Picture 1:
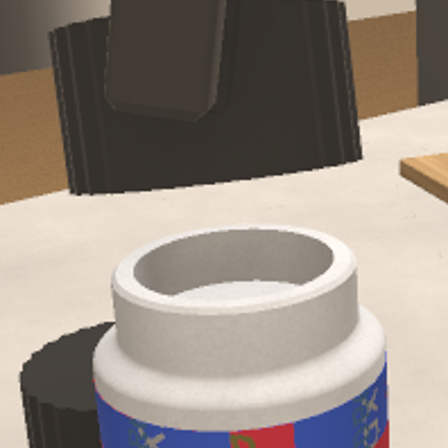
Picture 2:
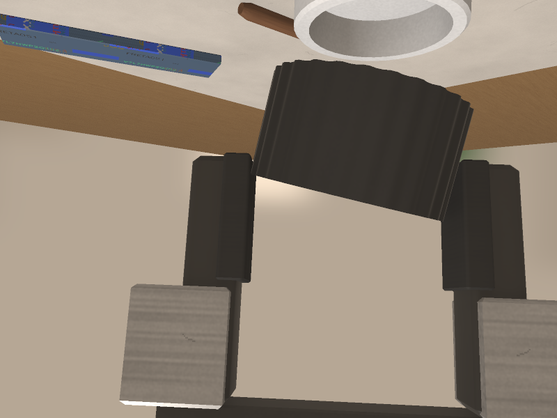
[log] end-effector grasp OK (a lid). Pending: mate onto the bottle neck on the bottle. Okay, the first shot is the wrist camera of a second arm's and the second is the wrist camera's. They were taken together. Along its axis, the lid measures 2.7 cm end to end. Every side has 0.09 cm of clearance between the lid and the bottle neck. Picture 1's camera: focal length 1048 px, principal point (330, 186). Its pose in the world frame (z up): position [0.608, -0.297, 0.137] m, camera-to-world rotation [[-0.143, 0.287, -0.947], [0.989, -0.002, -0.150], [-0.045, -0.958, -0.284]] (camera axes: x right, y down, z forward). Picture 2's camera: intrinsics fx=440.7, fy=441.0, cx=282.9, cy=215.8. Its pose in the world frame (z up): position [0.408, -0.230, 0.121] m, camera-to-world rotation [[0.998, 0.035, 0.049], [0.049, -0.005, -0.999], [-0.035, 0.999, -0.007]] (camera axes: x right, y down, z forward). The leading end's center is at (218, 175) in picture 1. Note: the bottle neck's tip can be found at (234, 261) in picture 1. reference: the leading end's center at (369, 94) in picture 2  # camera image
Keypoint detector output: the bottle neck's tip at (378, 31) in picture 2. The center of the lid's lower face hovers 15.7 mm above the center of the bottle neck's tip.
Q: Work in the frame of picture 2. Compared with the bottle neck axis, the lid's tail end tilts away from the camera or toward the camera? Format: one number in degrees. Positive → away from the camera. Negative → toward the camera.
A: 3

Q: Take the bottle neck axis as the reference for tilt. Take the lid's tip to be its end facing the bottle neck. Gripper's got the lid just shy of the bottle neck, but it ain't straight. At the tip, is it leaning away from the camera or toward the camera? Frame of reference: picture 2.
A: Toward
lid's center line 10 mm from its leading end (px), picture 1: (211, 118)
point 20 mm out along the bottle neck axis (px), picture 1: (226, 153)
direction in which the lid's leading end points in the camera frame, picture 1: [0.11, 0.99, 0.07]

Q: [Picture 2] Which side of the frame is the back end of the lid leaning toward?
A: Left

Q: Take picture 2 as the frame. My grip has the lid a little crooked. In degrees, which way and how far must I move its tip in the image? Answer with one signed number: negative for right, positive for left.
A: 13°
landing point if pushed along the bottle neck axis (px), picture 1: (224, 258)
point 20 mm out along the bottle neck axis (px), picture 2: (376, 109)
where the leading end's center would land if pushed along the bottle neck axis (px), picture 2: (372, 34)
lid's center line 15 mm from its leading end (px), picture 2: (355, 151)

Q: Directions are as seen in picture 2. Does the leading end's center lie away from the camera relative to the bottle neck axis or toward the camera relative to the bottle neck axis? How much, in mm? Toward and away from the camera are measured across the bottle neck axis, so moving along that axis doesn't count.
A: 2 mm away

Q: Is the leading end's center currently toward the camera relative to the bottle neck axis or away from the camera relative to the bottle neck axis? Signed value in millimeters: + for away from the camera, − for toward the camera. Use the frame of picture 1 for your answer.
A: 2

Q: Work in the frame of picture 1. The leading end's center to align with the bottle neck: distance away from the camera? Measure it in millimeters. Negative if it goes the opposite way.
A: -2
